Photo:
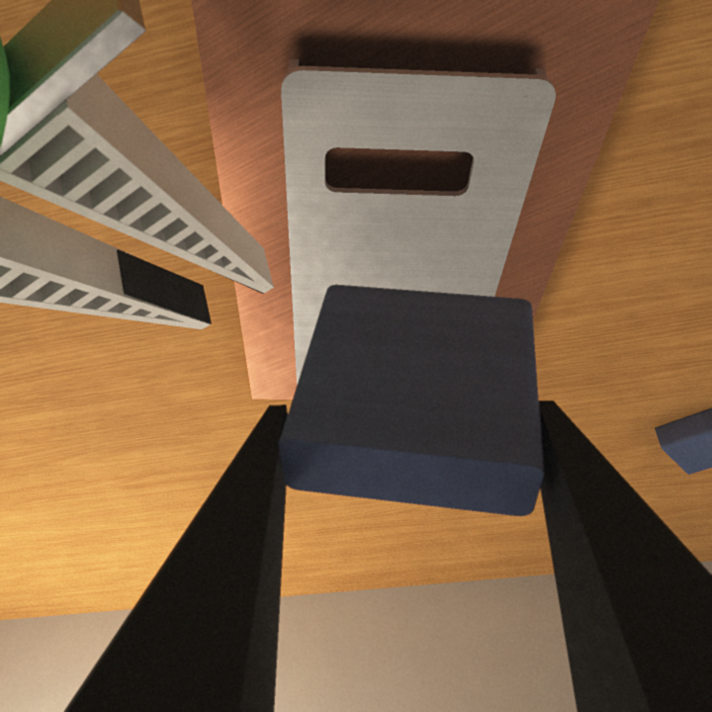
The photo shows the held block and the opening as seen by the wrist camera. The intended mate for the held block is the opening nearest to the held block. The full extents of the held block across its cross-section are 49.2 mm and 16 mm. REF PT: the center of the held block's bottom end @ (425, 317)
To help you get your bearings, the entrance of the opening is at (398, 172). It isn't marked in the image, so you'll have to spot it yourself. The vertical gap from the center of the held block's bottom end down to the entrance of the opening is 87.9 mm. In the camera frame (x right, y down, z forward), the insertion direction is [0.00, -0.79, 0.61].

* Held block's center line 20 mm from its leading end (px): (419, 373)
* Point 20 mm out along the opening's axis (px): (401, 209)
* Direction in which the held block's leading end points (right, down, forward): [0.15, -0.67, 0.73]
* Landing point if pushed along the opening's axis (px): (407, 113)
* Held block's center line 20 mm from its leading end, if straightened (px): (432, 384)
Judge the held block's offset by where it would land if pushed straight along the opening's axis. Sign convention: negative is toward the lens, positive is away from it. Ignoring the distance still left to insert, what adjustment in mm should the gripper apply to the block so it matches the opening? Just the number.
23
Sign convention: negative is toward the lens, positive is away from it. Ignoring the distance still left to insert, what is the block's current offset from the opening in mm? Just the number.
-23
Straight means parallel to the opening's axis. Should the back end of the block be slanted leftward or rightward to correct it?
It should be slanted rightward.
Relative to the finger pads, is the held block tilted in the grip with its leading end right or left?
Right
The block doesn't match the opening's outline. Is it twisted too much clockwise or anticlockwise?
anticlockwise
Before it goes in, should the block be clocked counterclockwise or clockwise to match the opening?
clockwise
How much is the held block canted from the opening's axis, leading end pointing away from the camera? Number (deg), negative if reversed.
+11
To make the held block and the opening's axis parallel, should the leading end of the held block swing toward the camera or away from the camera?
Toward
